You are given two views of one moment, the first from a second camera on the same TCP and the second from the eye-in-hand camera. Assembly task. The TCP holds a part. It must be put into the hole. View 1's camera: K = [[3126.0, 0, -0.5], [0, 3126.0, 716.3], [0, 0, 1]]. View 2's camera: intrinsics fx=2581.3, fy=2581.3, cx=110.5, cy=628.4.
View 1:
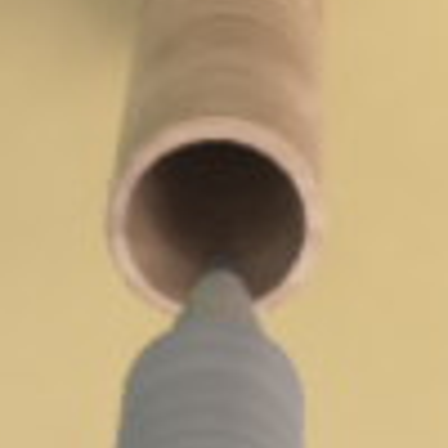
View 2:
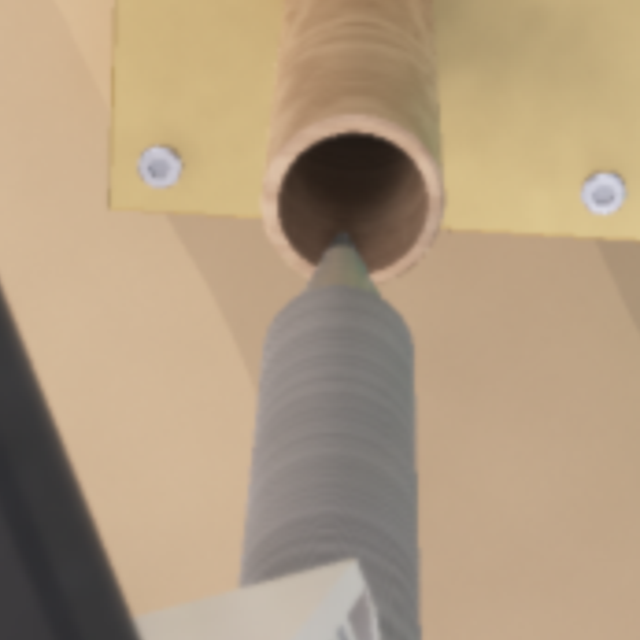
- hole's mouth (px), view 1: (214, 225)
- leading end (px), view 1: (222, 261)
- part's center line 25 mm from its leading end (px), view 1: (211, 414)
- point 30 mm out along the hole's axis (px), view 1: (199, 402)
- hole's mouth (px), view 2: (352, 205)
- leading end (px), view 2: (342, 238)
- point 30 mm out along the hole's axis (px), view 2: (349, 349)
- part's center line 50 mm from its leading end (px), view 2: (331, 522)
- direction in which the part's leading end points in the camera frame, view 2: [0.09, -0.49, 0.87]
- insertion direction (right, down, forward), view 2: [0.09, -0.49, 0.87]
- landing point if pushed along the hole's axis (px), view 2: (343, 207)
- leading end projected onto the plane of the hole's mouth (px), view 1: (225, 223)
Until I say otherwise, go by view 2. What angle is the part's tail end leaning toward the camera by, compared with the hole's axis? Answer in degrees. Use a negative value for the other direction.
0
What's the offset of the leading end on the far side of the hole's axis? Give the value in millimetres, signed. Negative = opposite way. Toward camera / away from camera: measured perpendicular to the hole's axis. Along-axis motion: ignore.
0
